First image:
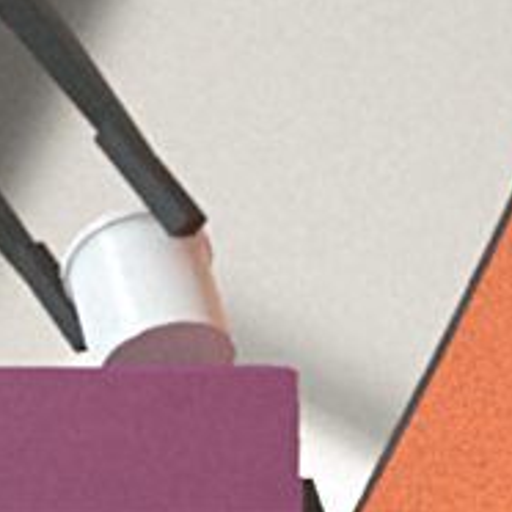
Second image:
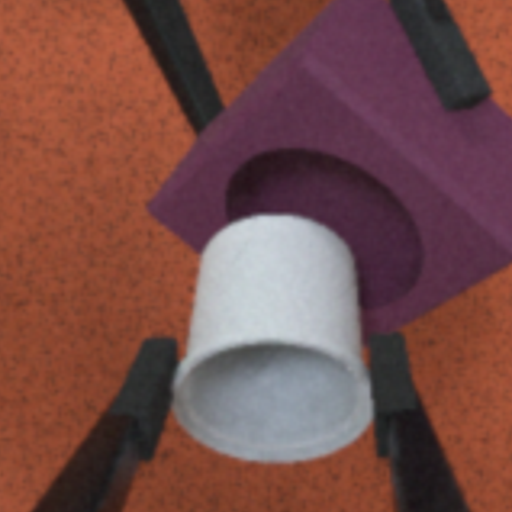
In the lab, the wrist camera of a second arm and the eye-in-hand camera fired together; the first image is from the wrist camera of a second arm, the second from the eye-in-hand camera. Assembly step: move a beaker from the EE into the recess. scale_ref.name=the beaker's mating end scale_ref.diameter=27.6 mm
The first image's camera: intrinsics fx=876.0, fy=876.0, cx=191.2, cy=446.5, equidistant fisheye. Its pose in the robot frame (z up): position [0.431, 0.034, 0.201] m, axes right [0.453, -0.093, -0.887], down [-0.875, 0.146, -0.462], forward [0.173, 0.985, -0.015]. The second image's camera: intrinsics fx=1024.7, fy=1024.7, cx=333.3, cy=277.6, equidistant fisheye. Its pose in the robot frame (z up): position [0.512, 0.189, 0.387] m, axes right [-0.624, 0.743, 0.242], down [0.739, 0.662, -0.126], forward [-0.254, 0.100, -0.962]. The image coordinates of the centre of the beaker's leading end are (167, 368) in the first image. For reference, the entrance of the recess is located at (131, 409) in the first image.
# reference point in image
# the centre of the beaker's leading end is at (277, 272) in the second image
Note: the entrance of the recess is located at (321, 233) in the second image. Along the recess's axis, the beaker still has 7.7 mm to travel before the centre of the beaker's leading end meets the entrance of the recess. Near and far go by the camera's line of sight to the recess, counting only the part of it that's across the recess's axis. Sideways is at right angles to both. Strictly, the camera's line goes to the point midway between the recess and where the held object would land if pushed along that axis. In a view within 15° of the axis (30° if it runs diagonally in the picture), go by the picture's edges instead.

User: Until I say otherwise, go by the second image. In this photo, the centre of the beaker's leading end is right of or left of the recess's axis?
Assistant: left
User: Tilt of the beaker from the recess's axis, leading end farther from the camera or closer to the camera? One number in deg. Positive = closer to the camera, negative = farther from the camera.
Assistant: -9
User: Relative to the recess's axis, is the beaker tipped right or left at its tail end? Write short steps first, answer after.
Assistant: Leading end at (277, 272)
20 mm back along its center line: (274, 358)
If it were straight, that would be at (230, 353)
The difference has a component of 40.6 px right
At about 6.05 px/mm, that's 40.6 / 6.05 = 6.7 mm
Its tail end leans asin(6.7 / 20) = 20° that way, so its leading end points left
Final answer: right
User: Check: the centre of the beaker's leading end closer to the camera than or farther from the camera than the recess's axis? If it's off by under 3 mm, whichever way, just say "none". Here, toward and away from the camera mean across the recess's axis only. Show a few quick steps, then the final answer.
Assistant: The second image: leading end at (277, 272), recess at (321, 233)
The first image: leading end at (167, 368), recess at (131, 409)
Let g be the gap along the axis, d the offset away from the second image's camera, and s the offset to the right in the second image
s ≈ -3.4 mm
In the second image it looks 9.8 mm out along the axis: 0.75 g + 0.66 d + 0.01 s = 9.8
In the first image it looks 6.8 mm across the axis (right is positive): 0.98 d - 0.2 s = 6.8
Solving: g = 7.6 mm, d = 6.2 mm
Final answer: farther
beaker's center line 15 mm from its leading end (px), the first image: (151, 312)
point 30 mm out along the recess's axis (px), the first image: (135, 270)
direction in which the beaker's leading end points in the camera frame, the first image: [0.24, 0.82, -0.52]
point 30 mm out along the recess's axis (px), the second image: (253, 356)
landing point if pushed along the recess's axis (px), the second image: (294, 243)
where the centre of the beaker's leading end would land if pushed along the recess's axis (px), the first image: (167, 406)
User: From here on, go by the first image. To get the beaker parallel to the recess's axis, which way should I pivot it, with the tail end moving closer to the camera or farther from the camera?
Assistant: closer
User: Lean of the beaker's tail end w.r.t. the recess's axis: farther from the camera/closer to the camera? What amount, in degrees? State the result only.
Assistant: 18 deg farther
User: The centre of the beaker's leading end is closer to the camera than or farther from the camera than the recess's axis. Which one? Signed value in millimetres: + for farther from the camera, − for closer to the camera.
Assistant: -1.9
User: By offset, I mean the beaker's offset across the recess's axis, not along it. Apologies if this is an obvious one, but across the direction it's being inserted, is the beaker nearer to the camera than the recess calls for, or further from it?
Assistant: nearer
